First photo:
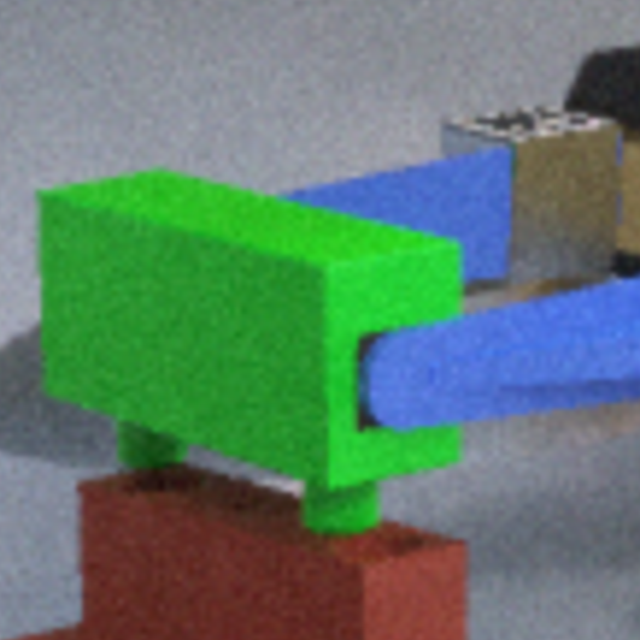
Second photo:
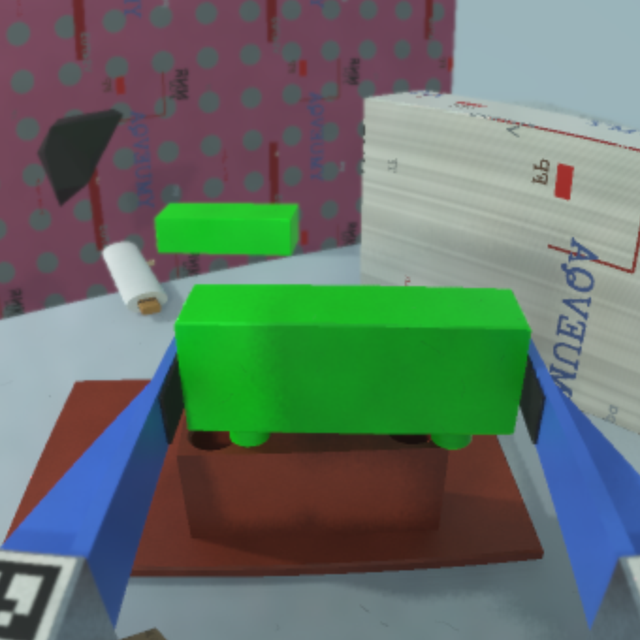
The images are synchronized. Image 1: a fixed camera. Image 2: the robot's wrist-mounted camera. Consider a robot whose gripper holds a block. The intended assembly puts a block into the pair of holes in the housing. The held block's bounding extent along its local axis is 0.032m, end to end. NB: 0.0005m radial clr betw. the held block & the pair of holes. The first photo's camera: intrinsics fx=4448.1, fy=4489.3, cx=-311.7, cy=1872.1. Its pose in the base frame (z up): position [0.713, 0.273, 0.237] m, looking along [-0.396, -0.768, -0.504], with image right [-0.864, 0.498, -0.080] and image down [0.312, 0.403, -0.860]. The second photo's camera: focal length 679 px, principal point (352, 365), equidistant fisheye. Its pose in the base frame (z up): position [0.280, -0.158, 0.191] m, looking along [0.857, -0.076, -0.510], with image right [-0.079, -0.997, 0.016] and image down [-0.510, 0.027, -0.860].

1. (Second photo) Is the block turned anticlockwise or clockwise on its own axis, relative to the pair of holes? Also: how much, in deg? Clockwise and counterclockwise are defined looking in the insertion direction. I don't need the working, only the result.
5 degrees clockwise

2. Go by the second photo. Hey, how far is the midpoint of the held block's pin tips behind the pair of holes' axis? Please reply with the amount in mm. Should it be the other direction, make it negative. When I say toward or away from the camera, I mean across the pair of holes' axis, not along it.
-2.5

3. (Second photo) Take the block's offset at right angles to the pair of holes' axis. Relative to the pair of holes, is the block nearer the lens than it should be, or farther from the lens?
Nearer
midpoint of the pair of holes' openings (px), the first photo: (264, 510)
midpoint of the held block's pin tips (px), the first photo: (244, 493)
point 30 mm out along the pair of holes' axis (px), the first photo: (260, 242)
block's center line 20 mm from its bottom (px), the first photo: (241, 318)
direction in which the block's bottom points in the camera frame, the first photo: [0.08, 0.86, 0.50]
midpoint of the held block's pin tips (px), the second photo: (350, 438)
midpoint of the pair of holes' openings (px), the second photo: (312, 432)
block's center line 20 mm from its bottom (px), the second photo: (352, 356)
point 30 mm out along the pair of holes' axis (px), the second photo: (310, 305)
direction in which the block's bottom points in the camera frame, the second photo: [-0.02, 0.86, 0.51]
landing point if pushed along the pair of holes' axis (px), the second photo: (350, 438)
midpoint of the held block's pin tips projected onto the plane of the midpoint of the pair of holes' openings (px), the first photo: (244, 494)
